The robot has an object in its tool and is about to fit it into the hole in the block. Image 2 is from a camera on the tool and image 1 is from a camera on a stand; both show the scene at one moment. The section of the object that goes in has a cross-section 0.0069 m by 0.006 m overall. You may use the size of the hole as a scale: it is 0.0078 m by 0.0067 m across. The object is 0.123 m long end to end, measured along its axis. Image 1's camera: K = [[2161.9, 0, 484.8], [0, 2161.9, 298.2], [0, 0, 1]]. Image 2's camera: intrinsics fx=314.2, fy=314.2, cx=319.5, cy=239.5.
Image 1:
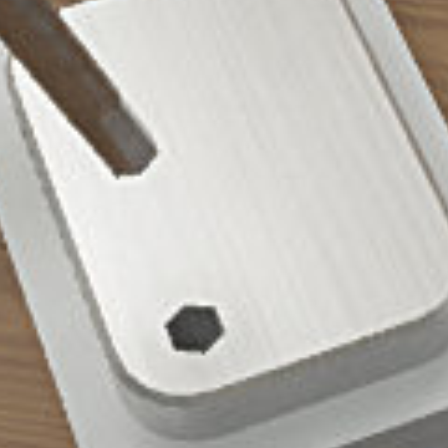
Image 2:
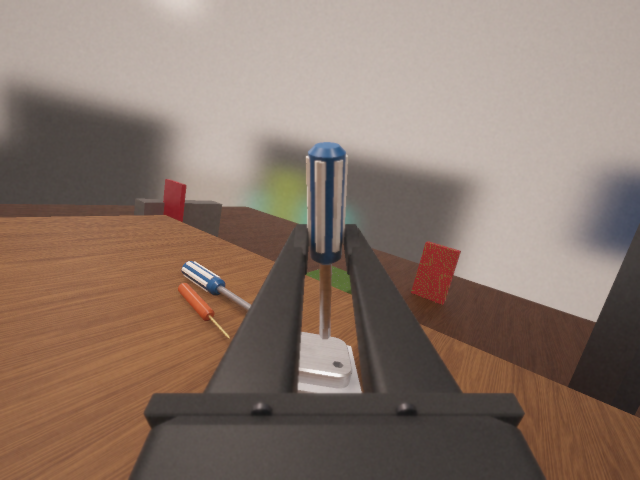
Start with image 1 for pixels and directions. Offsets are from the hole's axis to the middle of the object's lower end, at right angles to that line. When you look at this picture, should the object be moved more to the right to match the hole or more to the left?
right
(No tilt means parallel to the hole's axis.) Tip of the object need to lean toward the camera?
No
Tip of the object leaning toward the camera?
Yes
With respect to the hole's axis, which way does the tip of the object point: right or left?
Right
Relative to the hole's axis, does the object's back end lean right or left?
Left
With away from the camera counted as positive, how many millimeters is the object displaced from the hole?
12.7 mm
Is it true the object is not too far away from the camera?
No
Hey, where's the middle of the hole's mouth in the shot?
[194, 328]
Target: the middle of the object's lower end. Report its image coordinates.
[136, 158]
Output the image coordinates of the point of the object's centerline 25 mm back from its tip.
[25, 20]
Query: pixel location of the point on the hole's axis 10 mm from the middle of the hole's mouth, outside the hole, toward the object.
[185, 285]
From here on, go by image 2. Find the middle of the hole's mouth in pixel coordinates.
[337, 364]
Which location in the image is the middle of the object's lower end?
[324, 336]
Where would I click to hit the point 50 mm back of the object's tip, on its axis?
[325, 274]
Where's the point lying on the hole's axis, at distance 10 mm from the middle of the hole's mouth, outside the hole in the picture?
[341, 351]
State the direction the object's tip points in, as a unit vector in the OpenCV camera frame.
[0.00, 0.86, 0.52]
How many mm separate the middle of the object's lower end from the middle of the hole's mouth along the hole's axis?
19.3 mm
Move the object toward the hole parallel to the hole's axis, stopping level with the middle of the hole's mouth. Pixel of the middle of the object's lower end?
[319, 362]
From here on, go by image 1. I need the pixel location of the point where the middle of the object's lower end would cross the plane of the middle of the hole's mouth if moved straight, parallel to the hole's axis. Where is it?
[157, 248]
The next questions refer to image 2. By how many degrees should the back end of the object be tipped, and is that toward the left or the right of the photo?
8°, toward the right.
